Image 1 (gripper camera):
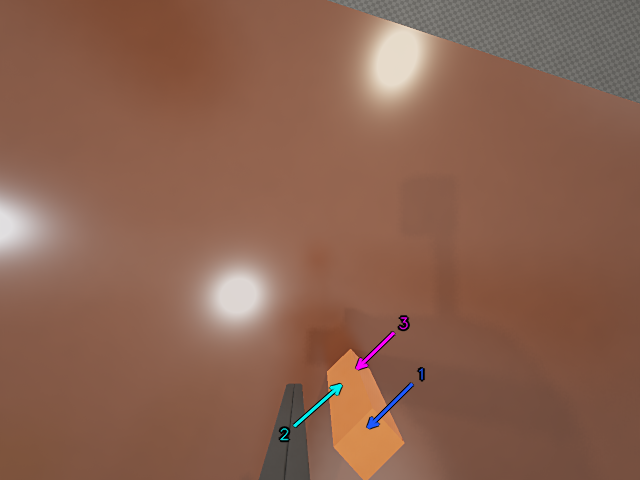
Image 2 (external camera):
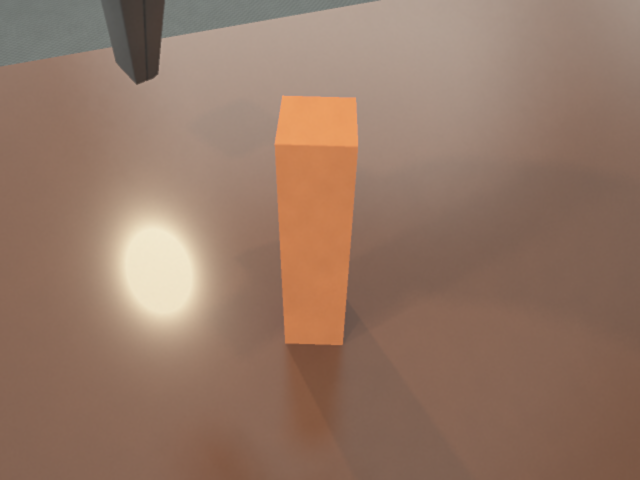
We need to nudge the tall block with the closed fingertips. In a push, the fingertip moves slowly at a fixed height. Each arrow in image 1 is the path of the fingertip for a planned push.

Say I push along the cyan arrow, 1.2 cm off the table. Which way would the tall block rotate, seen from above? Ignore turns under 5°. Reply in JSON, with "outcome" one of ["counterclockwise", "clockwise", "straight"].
{"outcome": "straight"}
